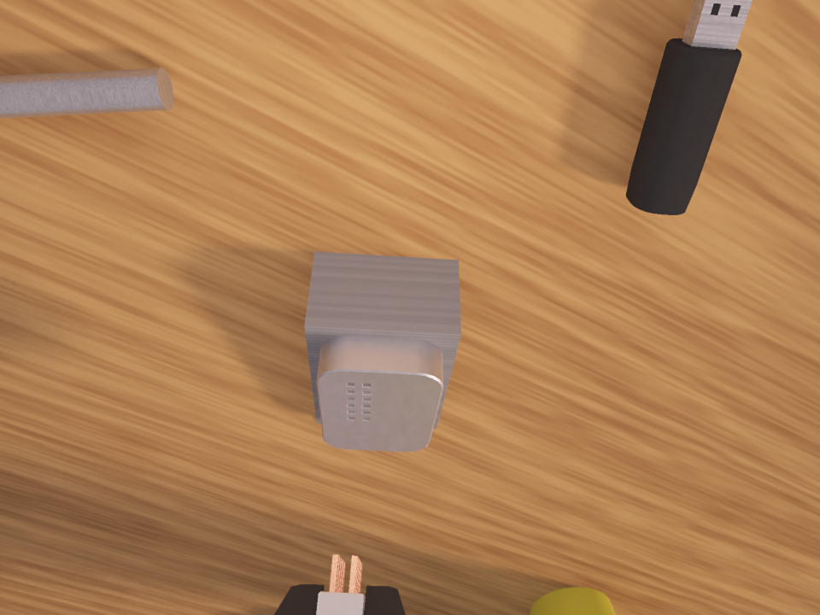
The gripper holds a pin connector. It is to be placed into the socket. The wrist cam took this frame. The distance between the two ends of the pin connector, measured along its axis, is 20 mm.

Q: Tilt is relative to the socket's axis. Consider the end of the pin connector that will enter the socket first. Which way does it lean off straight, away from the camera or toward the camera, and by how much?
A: Toward the camera, 8°

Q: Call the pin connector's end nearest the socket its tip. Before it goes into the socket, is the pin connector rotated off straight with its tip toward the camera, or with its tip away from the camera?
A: It's rotated with its tip toward the camera.
